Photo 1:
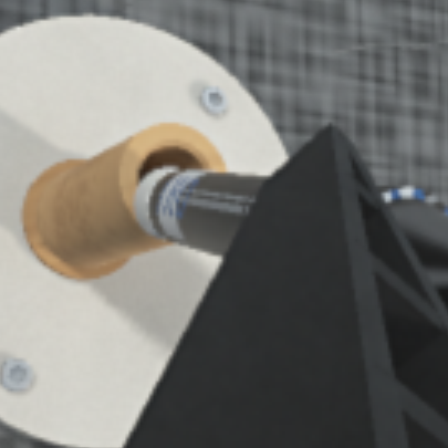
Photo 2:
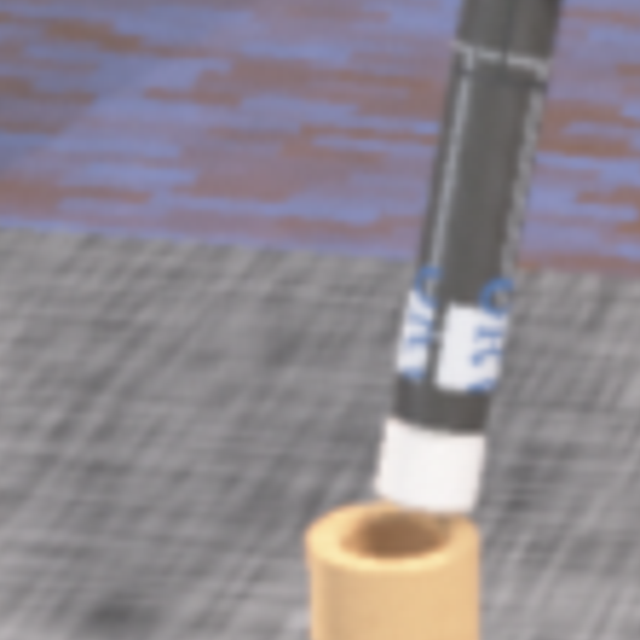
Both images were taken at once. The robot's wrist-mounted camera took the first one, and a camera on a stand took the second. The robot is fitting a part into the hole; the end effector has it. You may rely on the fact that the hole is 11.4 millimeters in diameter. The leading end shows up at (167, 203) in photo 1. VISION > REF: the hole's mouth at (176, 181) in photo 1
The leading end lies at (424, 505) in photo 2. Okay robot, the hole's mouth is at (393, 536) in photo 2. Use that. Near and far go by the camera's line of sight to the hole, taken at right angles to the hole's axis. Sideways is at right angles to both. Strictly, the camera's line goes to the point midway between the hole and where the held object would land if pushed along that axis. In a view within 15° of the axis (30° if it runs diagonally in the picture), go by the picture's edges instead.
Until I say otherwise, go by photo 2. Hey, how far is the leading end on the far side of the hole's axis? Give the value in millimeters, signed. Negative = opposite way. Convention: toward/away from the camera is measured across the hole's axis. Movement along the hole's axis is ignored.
3

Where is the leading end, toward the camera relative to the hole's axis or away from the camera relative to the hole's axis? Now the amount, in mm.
away, 3 mm

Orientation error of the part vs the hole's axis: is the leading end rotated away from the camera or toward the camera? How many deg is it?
toward, 10.1 deg

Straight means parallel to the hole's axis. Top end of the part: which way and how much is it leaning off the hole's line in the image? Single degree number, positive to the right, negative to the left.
11.2°

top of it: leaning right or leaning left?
right

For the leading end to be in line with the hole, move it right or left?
left

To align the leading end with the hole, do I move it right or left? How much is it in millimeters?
left, 3 mm
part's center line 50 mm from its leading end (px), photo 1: (294, 228)
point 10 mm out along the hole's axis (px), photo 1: (205, 169)
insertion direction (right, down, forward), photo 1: [-0.55, 0.11, 0.83]
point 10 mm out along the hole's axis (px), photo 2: (390, 451)
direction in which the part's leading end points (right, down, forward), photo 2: [-0.21, 0.94, 0.25]
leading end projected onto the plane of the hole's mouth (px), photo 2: (424, 524)
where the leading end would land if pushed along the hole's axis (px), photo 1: (161, 205)

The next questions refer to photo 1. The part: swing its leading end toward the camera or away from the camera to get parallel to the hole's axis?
toward

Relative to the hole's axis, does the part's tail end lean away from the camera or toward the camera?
toward
